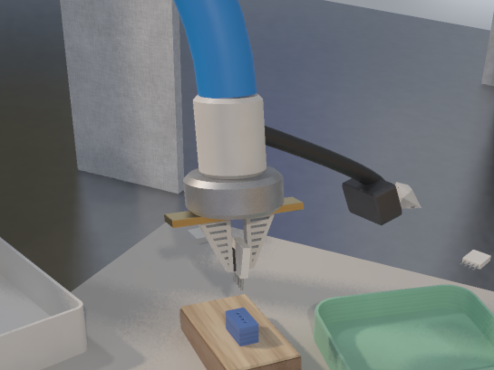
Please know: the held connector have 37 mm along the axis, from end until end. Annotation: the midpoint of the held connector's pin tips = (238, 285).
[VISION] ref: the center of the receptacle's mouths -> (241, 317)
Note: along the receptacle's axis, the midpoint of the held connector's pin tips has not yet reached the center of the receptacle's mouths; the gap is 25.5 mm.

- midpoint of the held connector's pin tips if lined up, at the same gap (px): (241, 289)
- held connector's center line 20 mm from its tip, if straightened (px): (237, 262)

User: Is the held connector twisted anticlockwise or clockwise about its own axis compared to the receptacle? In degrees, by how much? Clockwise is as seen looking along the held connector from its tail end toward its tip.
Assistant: 0°
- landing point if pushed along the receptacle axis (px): (238, 314)
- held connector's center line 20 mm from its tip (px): (240, 262)

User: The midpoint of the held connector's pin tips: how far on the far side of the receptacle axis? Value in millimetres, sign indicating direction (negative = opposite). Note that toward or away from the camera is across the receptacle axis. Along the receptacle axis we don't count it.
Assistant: +5.9

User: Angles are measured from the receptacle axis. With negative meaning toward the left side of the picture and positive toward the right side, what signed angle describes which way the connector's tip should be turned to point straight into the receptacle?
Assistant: +6°
